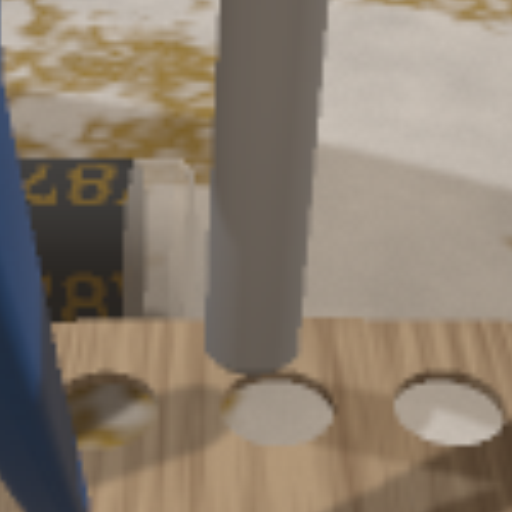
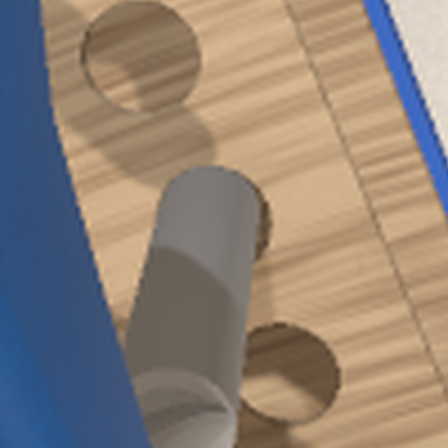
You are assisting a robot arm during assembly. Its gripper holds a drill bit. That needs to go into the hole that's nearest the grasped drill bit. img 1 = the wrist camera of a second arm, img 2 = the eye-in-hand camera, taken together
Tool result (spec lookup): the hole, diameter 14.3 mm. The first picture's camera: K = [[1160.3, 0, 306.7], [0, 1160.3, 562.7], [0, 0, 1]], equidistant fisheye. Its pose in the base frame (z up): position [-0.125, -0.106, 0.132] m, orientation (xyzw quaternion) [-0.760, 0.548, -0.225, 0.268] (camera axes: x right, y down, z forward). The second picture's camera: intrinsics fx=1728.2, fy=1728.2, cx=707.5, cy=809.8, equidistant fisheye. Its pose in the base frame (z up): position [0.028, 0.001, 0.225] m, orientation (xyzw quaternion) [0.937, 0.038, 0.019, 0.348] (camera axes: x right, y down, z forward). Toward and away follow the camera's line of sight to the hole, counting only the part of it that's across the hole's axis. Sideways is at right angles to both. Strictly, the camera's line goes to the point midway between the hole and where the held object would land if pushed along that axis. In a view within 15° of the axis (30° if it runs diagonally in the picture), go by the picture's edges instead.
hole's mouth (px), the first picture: [276, 406]
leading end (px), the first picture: [251, 356]
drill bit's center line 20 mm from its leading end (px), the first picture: [260, 203]
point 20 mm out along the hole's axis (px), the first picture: [282, 273]
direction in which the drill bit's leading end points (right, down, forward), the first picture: [-0.08, 0.78, 0.63]
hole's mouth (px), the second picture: [213, 221]
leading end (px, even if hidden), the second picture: [210, 209]
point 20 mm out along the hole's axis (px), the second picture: [169, 290]
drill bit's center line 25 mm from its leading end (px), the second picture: [194, 292]
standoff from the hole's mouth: 5.9 mm
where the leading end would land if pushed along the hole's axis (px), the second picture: [222, 191]
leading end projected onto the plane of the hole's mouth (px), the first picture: [250, 393]
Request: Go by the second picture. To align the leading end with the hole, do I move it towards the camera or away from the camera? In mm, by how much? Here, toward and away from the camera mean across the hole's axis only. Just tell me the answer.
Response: 4.0 mm away
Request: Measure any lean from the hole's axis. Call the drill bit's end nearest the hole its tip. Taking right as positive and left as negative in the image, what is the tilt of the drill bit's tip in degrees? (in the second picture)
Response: -8°
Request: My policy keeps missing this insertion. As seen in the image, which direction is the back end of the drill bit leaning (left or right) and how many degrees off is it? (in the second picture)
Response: Right, 8 degrees
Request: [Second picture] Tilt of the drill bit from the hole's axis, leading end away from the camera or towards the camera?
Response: away
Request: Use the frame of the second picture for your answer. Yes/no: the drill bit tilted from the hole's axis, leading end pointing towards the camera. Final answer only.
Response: no
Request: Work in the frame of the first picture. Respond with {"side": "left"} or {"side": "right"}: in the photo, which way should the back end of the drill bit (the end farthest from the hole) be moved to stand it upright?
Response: {"side": "left"}
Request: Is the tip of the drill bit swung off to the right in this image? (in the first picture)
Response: No.
